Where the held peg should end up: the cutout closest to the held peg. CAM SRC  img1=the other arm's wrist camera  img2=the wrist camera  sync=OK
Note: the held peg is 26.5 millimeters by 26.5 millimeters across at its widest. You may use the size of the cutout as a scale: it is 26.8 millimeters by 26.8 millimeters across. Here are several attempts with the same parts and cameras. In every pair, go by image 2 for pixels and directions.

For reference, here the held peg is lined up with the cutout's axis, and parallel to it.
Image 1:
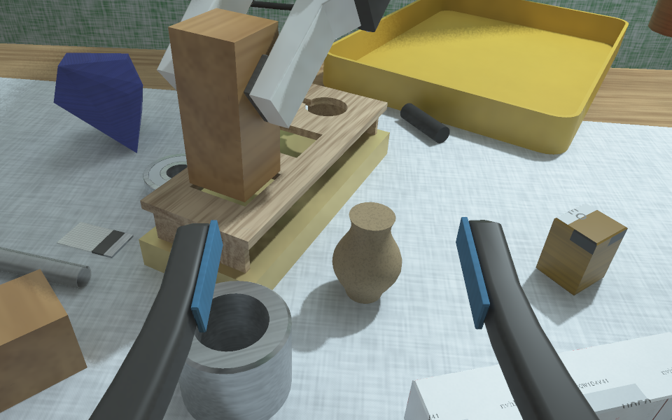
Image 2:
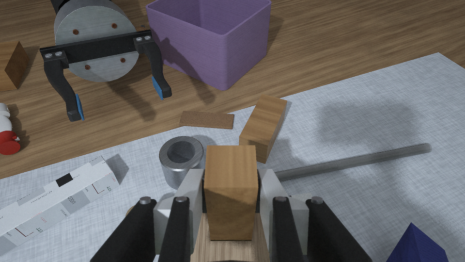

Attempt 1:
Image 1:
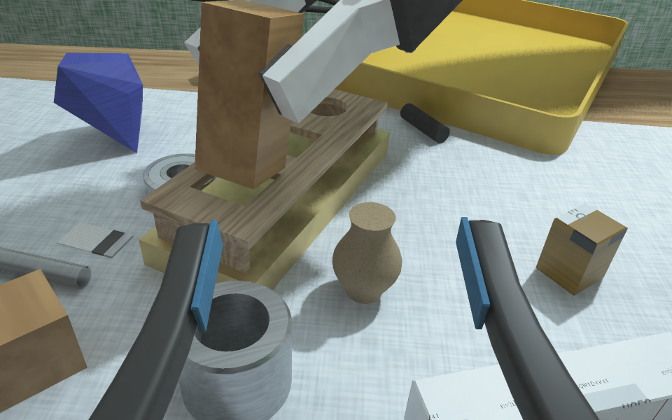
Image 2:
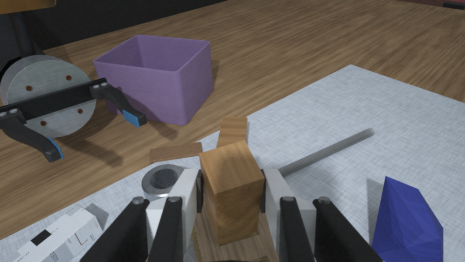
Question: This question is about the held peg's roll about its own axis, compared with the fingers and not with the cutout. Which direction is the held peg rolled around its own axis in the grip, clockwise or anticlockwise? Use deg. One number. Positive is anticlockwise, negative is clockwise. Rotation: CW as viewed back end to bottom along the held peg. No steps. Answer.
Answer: 20
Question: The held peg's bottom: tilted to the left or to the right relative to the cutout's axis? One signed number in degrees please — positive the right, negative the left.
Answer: -1
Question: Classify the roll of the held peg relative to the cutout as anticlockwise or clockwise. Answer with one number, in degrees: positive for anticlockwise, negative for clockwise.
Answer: 3
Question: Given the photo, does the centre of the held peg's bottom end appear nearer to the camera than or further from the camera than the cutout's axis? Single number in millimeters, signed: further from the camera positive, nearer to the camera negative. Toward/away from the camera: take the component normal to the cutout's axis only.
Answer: -1
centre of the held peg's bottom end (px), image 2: [230, 220]
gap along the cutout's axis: 6 mm
